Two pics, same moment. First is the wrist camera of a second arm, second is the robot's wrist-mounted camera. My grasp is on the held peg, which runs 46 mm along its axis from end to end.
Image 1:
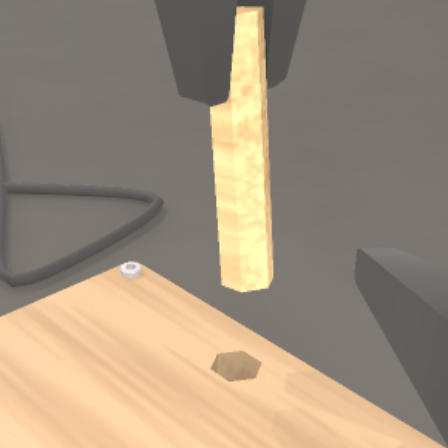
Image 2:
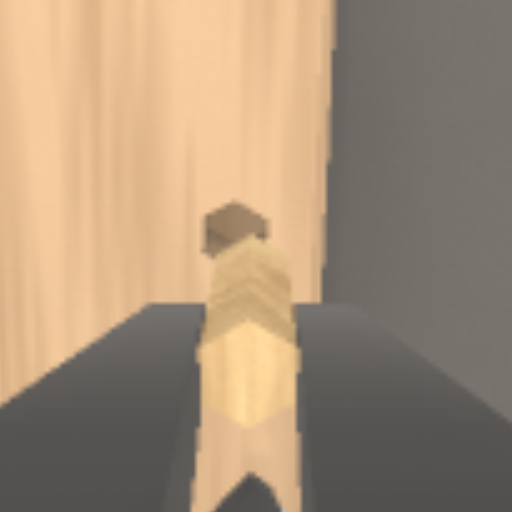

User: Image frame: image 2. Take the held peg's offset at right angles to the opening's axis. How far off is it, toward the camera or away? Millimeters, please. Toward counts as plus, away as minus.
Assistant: +1.0 mm
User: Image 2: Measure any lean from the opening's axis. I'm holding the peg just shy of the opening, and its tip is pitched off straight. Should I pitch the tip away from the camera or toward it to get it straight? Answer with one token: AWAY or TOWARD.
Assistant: TOWARD
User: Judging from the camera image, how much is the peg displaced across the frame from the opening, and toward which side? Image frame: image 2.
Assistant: 2.7 mm toward the right
